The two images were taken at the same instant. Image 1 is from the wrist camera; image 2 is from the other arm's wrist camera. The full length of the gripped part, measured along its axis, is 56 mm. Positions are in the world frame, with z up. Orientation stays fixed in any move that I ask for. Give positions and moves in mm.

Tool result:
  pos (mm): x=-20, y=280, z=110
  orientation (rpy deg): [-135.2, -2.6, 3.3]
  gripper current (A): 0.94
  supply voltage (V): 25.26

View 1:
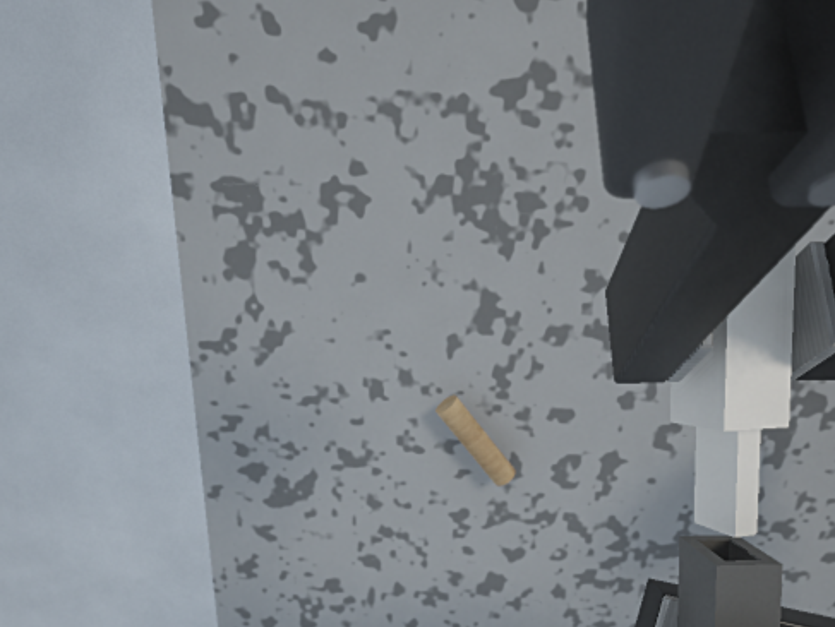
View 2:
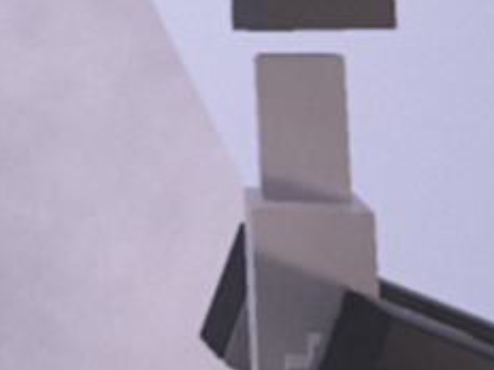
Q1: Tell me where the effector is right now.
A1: x=-20, y=280, z=110
